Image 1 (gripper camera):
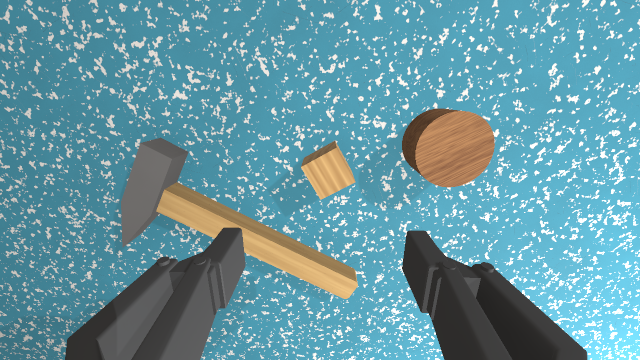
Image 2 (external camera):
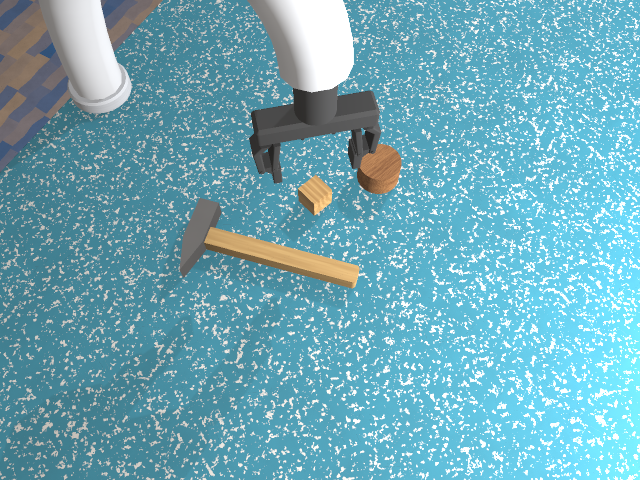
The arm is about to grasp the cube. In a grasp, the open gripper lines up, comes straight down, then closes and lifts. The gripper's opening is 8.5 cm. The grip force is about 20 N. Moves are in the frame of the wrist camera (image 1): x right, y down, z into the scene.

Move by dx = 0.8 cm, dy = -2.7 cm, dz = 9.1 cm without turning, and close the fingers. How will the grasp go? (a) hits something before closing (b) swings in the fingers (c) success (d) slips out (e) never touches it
d

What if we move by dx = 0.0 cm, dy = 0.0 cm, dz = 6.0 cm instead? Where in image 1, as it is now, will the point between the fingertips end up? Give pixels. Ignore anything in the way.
(322, 228)

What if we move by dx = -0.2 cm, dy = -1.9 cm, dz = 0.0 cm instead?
(319, 213)

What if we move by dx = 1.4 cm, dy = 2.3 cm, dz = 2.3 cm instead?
(344, 275)

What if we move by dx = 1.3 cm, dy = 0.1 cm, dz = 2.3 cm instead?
(343, 239)

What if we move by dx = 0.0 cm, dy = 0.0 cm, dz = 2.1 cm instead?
(323, 240)

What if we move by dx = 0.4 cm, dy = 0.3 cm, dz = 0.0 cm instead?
(330, 255)

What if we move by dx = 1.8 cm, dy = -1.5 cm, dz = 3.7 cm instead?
(349, 212)
